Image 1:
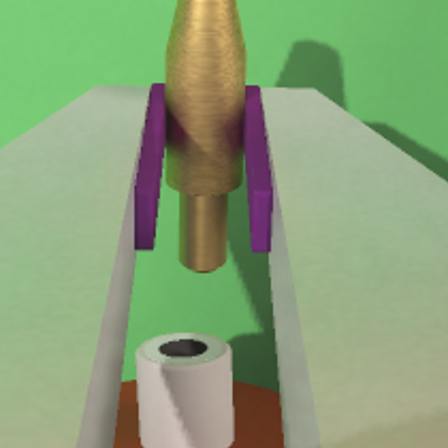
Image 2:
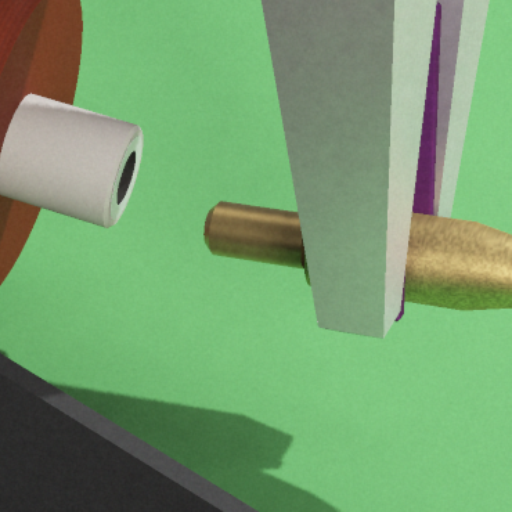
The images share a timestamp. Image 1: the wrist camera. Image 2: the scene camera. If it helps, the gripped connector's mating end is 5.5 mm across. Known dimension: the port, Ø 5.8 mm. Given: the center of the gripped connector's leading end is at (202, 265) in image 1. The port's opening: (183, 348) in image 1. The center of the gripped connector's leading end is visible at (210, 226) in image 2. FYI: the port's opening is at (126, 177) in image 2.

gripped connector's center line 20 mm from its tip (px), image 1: (205, 104)
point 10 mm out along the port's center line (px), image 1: (179, 268)
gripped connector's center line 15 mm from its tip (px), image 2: (357, 249)
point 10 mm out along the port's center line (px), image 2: (219, 206)
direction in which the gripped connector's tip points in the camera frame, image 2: [-0.89, -0.12, 0.44]
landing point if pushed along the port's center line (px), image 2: (116, 198)
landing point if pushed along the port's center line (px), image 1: (205, 344)

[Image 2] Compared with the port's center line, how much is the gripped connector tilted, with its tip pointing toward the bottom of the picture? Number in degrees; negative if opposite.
8

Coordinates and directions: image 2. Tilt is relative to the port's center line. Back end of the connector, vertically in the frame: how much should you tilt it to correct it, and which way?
8°, down

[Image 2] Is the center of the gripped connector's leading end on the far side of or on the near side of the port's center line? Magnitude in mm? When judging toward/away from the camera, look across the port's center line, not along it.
2 mm to the near side

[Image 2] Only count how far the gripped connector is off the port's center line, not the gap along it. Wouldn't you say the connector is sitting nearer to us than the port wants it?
Yes

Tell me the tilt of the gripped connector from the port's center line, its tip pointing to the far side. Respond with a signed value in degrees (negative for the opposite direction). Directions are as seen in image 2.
8

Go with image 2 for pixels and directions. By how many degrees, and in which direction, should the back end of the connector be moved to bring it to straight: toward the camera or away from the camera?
8°, away from the camera

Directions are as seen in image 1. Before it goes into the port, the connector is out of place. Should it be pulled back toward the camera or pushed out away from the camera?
Pulled back
